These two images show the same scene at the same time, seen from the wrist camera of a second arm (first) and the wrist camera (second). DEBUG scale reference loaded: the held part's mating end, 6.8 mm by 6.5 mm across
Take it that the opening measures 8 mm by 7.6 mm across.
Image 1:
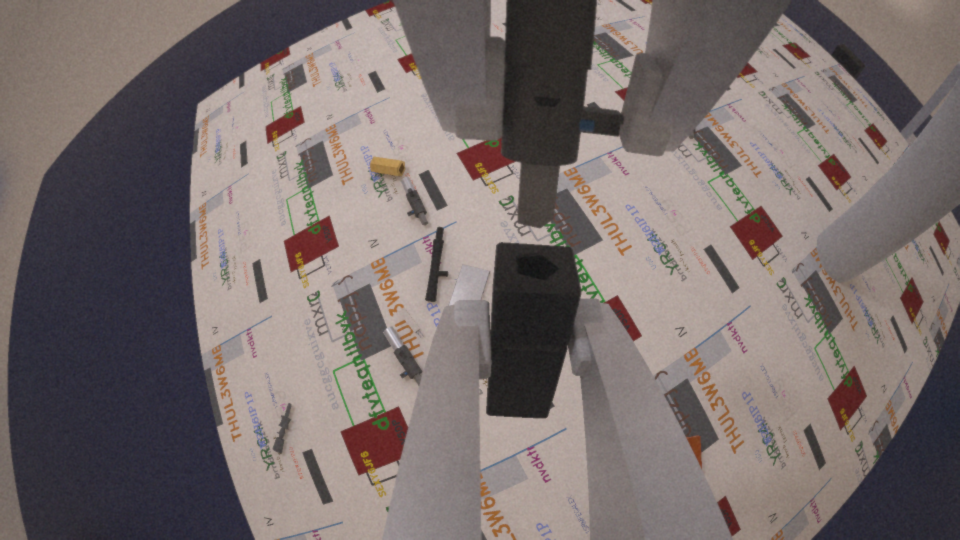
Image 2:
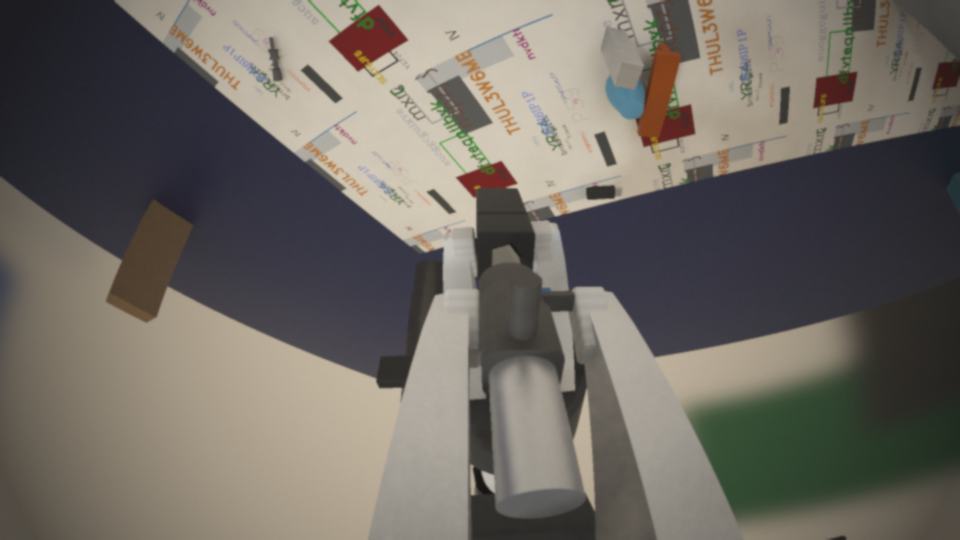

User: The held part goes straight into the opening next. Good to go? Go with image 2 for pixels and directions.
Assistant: No. Shift the held part 4.0 mm away from the viewer. Then push it straight in.
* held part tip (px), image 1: (533,219)
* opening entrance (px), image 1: (536,265)
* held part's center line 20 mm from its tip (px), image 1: (543,108)
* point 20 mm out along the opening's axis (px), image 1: (548,159)
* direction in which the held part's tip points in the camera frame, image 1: [-0.02, 0.80, 0.60]
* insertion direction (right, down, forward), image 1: [-0.02, 0.80, 0.60]
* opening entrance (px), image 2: (505,257)
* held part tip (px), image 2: (504,256)
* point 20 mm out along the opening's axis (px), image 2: (513,299)
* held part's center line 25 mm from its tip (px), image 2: (514,318)
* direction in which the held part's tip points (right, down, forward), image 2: [-0.02, -0.48, 0.88]
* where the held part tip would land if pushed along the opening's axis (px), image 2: (501,244)
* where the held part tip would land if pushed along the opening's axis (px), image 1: (529,252)
